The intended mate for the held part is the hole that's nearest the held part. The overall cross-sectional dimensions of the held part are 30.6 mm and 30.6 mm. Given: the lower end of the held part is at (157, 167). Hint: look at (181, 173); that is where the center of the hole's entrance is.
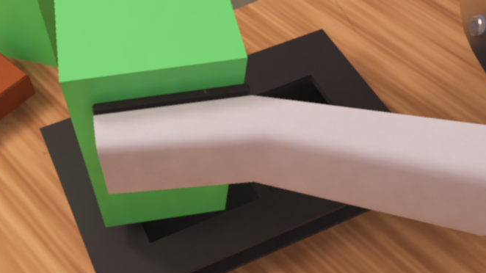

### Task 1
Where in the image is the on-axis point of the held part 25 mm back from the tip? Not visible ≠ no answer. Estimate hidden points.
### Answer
(152, 109)
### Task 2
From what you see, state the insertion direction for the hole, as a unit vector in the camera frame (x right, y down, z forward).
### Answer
[0.02, 0.48, 0.88]
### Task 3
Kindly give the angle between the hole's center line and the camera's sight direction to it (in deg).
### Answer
31.3
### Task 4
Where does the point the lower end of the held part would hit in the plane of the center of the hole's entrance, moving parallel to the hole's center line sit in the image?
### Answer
(158, 177)
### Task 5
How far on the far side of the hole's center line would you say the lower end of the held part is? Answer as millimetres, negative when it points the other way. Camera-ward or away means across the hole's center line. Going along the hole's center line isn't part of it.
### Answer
-1.1
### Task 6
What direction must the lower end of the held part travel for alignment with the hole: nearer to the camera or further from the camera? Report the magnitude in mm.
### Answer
1.1 mm further
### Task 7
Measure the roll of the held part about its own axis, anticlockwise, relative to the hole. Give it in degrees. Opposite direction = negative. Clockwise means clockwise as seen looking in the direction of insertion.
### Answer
-15.0
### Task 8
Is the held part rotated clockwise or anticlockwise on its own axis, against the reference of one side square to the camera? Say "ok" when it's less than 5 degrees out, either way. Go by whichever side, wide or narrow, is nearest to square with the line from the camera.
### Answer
ok
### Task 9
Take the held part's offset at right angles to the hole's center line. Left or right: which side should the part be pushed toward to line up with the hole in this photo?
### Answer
right
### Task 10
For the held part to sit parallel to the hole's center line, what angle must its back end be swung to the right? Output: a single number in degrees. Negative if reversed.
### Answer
0.0
